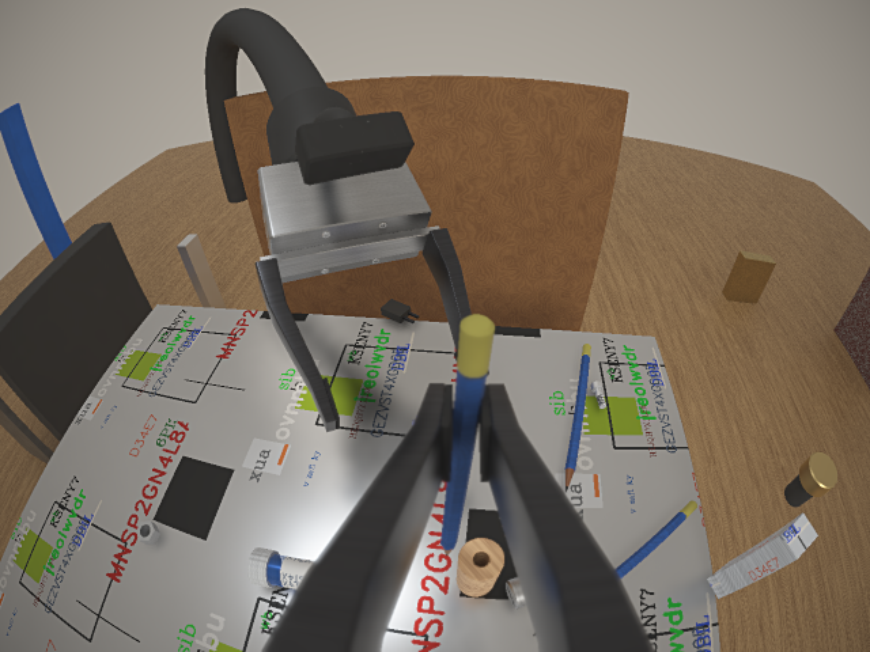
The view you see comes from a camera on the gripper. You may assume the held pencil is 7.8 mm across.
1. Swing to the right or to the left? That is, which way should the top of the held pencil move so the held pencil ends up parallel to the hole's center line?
left

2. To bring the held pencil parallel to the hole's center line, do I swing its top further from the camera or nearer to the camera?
nearer

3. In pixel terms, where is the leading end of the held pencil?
[446, 555]

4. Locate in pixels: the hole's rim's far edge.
[482, 551]

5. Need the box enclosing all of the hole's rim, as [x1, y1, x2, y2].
[472, 551, 489, 566]

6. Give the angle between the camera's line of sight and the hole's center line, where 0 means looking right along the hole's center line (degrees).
15°

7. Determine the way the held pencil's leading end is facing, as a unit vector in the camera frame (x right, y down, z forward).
[-0.03, 0.78, 0.62]

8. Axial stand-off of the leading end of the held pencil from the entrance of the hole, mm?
Can't tell exactly from this far: about 0 to 9 mm. A closer look would settle it.

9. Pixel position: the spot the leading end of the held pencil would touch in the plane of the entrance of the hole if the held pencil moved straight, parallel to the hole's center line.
[446, 556]
